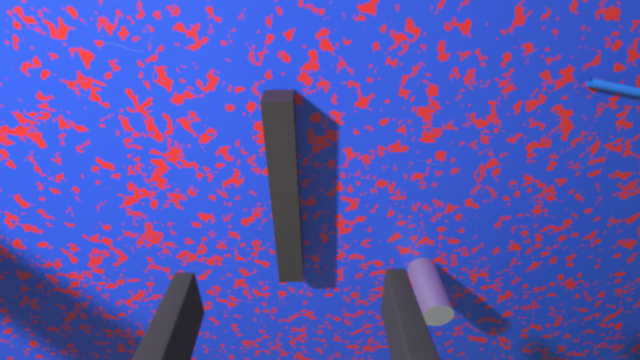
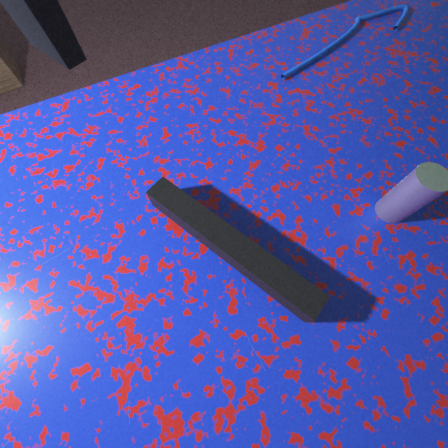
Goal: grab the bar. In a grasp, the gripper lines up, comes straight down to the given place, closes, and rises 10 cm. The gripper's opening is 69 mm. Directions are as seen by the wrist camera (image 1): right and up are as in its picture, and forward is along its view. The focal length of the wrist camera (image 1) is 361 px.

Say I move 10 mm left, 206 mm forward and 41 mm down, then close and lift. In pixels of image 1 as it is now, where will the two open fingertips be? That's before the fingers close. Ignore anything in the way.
[261, 268] and [334, 267]

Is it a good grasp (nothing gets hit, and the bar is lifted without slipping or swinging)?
Yes
